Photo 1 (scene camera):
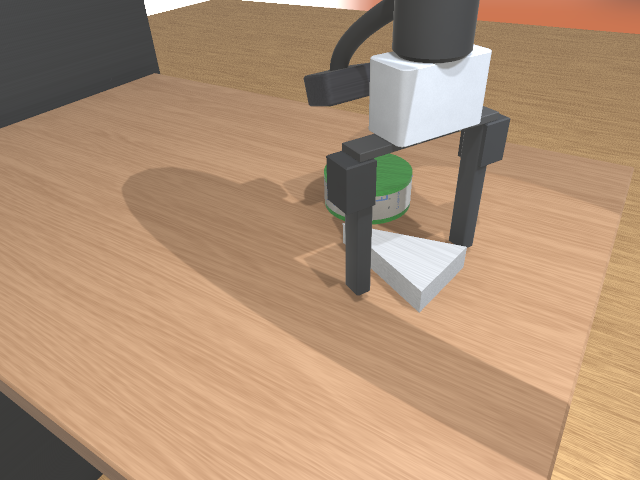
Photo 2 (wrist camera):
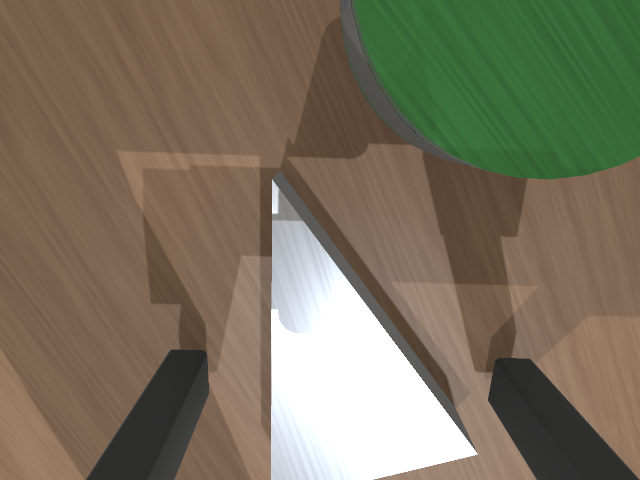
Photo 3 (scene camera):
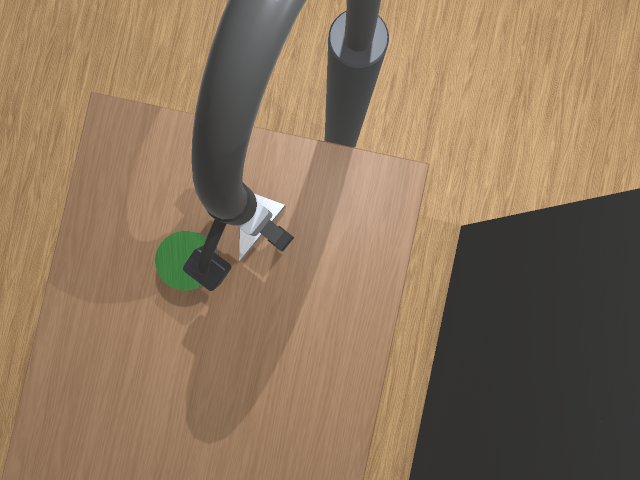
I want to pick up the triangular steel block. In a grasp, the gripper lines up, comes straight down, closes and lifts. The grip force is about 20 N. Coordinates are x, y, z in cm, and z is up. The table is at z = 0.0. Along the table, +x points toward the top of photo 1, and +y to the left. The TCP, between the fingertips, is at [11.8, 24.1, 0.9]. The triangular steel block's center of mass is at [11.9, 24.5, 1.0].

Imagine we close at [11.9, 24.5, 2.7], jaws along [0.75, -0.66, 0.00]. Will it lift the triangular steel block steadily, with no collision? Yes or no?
No
